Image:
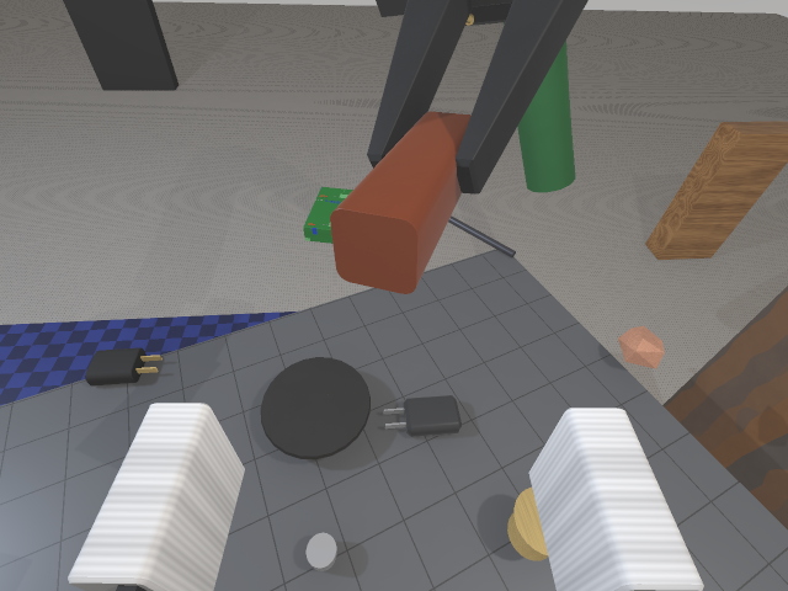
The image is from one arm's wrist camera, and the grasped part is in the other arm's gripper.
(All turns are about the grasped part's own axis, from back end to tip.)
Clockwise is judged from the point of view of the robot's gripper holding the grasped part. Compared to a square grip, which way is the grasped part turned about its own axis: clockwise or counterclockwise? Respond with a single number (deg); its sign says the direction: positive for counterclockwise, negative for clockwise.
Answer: 7
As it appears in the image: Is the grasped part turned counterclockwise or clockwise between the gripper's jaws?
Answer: clockwise
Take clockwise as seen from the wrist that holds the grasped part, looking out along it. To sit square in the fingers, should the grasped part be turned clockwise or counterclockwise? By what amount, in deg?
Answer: clockwise, 7 degrees
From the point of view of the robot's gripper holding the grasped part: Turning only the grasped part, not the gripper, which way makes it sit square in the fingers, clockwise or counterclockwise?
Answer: clockwise
